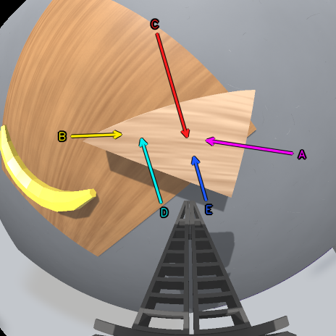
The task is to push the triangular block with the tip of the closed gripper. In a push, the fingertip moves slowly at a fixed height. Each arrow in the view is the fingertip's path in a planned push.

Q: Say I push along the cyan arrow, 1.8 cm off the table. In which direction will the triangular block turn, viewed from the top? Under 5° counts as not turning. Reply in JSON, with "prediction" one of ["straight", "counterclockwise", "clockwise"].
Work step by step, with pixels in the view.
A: The push goes from (161, 202) to (141, 139).
In the view, it goes mostly up.
The center of mass is at (186, 137).
The push's line passes left of the center of mass.
Pushing up, left of the center of mass, turns it clockwise.
Answer: {"prediction": "clockwise"}
